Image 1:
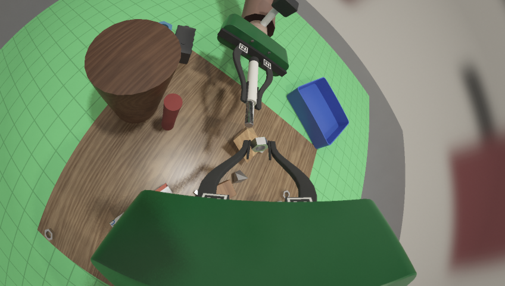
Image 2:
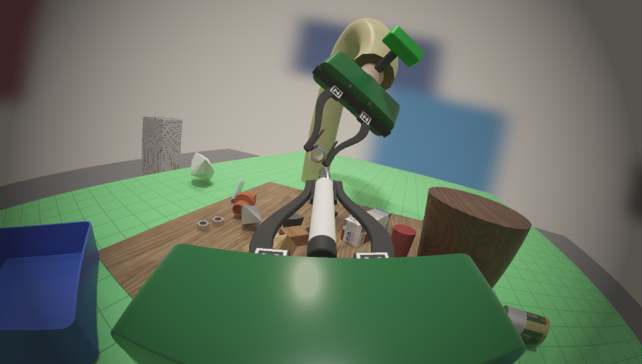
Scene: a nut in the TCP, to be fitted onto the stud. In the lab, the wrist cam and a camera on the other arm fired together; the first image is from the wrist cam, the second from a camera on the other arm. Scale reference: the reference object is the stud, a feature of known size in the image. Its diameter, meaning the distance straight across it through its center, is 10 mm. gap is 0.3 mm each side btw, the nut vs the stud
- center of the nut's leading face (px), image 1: (258, 140)
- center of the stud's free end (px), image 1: (248, 125)
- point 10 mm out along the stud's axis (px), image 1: (248, 133)
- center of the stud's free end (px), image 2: (324, 171)
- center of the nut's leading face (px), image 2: (318, 155)
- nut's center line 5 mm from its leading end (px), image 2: (317, 153)
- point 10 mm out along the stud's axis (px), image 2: (324, 168)
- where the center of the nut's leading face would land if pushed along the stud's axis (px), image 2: (317, 162)
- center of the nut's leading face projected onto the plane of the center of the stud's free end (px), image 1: (259, 124)
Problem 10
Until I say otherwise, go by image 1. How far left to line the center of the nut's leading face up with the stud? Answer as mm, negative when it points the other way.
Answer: 11.2
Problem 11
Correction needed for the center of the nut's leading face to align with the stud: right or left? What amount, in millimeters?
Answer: left, 11.2 mm
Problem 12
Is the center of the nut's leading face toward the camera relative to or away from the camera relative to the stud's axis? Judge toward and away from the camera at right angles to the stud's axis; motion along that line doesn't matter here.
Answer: toward
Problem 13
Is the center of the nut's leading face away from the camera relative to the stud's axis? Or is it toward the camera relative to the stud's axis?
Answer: toward
